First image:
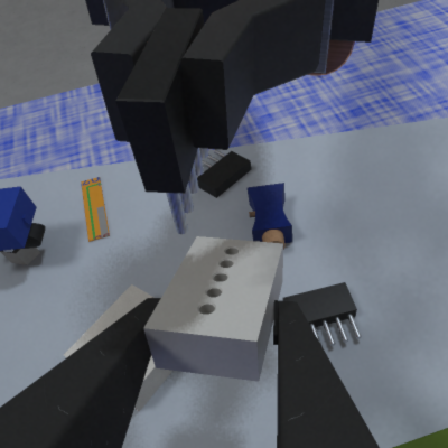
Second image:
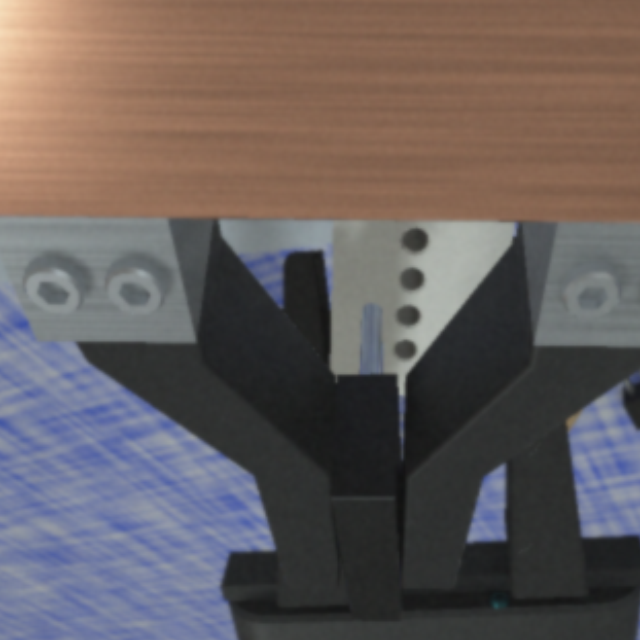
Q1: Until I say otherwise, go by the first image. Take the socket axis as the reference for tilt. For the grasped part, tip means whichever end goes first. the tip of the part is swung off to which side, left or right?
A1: right

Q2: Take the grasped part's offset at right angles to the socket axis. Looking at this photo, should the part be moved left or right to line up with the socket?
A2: It should be moved right.

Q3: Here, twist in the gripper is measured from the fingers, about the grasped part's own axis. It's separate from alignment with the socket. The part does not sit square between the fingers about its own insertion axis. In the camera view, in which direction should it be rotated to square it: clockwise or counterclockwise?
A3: Clockwise

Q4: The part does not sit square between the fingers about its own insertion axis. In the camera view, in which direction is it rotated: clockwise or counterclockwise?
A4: Counterclockwise

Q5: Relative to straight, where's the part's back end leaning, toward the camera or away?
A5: It's leaning toward the camera.

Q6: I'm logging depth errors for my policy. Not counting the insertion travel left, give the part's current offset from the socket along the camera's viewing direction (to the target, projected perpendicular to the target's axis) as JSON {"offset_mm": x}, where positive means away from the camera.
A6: {"offset_mm": 2}

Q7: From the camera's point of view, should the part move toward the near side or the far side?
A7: Toward the near side.

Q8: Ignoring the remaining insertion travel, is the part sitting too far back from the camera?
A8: Yes.

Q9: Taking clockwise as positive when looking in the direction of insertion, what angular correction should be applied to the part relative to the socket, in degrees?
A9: 5°

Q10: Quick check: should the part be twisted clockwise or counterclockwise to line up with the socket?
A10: clockwise

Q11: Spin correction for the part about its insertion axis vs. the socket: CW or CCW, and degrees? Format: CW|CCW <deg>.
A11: CW 5
